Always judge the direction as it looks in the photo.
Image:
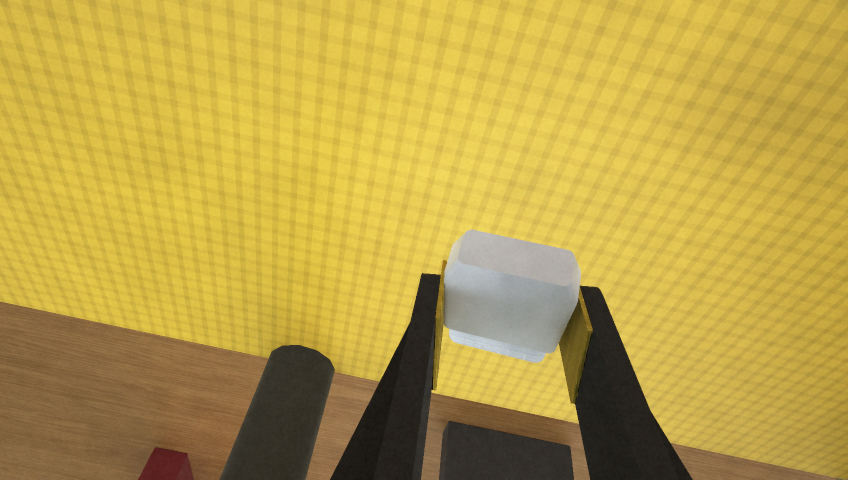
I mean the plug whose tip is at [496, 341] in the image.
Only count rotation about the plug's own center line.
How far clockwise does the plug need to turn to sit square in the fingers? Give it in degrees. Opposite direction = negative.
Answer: -10
